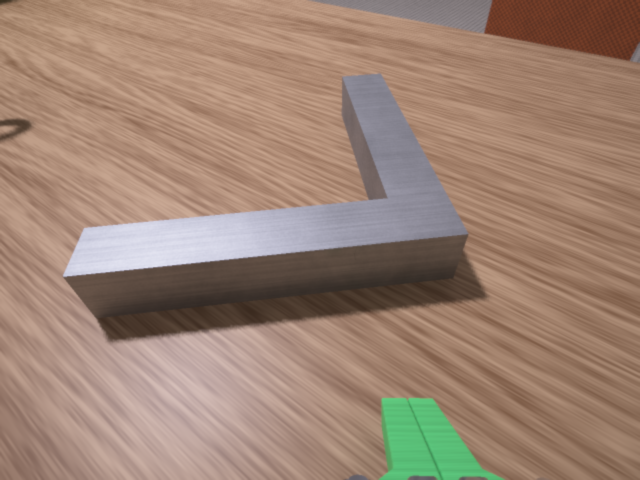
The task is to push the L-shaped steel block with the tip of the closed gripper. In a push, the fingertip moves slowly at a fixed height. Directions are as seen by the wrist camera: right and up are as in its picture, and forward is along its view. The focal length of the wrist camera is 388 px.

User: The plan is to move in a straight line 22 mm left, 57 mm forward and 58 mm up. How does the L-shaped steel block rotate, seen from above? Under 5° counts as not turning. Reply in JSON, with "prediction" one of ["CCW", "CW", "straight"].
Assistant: {"prediction": "straight"}

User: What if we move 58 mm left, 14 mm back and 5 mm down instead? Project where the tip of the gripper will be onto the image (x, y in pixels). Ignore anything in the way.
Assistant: (231, 449)

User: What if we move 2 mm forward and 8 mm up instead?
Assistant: (406, 388)

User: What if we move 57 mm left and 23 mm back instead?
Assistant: (227, 448)
